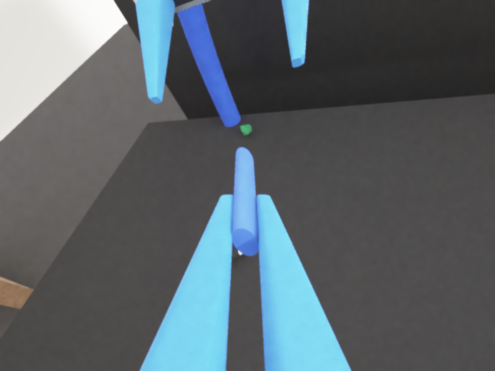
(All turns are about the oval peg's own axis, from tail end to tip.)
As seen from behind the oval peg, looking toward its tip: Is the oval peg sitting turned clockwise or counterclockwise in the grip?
Counterclockwise
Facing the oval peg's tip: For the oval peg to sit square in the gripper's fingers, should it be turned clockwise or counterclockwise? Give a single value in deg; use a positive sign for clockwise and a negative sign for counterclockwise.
-21
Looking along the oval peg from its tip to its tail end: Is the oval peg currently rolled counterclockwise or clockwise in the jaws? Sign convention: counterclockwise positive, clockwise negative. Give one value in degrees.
-21
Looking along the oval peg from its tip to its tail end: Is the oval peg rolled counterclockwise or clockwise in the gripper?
Clockwise
